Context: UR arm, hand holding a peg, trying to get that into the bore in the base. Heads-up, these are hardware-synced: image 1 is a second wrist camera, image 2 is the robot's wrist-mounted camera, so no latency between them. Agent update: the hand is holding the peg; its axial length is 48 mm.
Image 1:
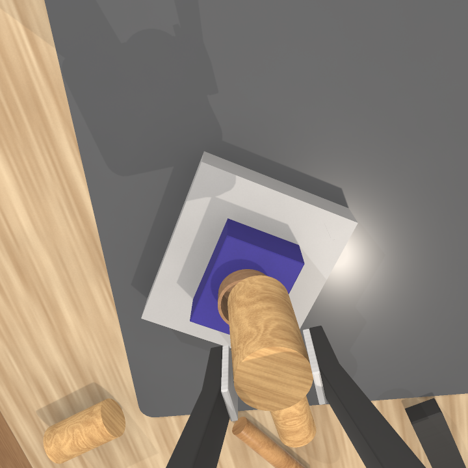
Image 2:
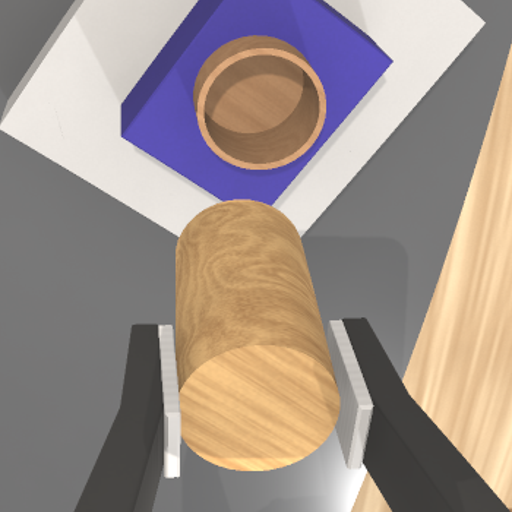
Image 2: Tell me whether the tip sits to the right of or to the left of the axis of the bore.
left
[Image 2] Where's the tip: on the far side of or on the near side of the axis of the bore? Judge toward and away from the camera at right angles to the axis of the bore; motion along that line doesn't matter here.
far side
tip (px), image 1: (258,302)
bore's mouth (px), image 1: (247,305)
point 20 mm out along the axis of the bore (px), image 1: (248,328)
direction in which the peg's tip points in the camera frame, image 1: [-0.05, -0.39, 0.92]
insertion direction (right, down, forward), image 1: [0.00, -0.40, 0.92]
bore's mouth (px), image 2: (262,110)
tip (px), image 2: (239,256)
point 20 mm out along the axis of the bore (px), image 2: (276,144)
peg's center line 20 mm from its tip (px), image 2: (246,311)
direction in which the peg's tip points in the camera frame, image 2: [0.04, -0.55, 0.83]
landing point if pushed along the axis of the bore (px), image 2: (222,188)
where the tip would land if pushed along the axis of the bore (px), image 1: (255,267)
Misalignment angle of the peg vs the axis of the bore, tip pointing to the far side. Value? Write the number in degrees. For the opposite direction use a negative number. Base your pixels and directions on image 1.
0
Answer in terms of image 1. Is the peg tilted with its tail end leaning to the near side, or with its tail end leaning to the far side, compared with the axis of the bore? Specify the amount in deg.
0 degrees
